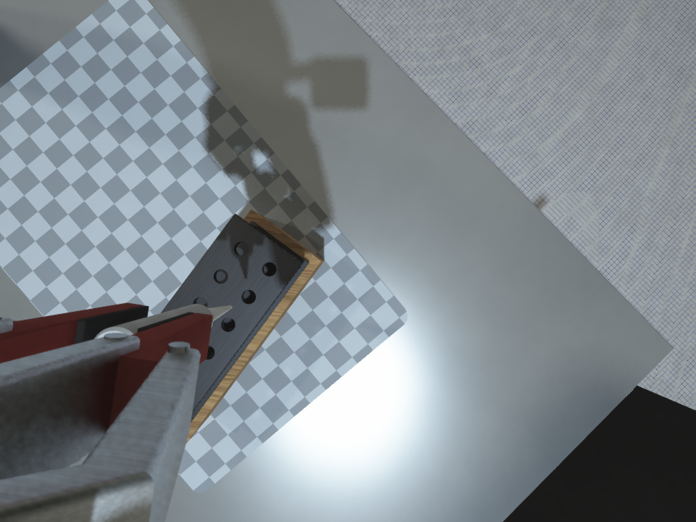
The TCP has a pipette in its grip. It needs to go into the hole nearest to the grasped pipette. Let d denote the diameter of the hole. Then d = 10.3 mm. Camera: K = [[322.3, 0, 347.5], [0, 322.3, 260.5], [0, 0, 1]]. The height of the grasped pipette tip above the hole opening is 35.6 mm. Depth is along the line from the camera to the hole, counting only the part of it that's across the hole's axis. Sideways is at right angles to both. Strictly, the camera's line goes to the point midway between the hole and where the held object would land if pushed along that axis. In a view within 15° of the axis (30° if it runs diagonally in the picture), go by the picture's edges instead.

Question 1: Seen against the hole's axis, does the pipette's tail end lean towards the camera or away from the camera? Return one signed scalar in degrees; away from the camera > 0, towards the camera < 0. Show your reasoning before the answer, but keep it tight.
Tip at (230, 306)
20 mm back along its center line: (217, 312)
If it were straight, that would be at (218, 312)
The difference has a component of 0.6 px away from the camera
At about 1.85 px/mm, that's 0.6 / 1.85 = 0.3 mm
Its tail end leans asin(0.3 / 20) = 1° that way, so its tip points towards the camera
=> +1
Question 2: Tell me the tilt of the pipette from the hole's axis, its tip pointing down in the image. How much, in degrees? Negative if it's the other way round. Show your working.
Tip at (230, 306)
20 mm back along its center line: (217, 312)
If it were straight, that would be at (218, 312)
The difference has a component of 0.4 px up in the image
At about 1.84 px/mm, that's 0.4 / 1.84 = 0.2 mm
Its tail end leans asin(0.2 / 20) = 1° that way, so its tip points down in the image
=> +1
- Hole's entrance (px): (248, 297)
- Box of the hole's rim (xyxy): [241, 289, 255, 304]
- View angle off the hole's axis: 17°
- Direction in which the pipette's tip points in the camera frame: [0.00, 0.00, 1.00]
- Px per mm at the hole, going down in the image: 1.4
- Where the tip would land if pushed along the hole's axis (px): (247, 299)
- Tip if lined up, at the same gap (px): (231, 303)
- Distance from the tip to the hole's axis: 2.0 mm
